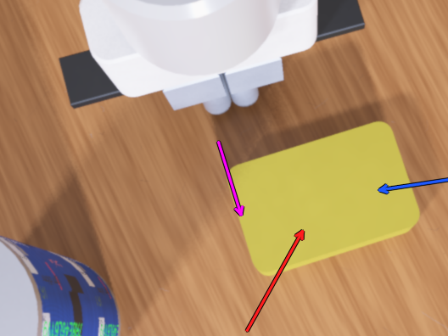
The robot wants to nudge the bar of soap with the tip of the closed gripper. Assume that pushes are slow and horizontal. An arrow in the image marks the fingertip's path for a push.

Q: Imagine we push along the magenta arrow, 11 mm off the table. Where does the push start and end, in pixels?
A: From [218, 142] to [241, 214]

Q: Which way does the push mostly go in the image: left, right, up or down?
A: down

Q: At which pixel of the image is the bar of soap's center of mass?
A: [322, 199]

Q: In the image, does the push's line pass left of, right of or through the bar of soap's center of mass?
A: Left of it

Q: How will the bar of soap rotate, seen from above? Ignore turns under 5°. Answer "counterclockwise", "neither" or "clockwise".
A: counterclockwise
